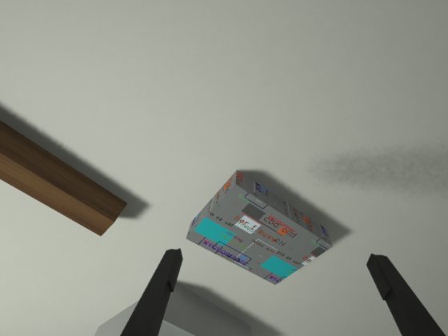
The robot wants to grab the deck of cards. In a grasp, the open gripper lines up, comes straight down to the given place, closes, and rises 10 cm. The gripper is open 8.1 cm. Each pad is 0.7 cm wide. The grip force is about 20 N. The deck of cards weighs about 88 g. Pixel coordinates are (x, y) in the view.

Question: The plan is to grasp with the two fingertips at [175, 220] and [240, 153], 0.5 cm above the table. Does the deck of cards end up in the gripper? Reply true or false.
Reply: false
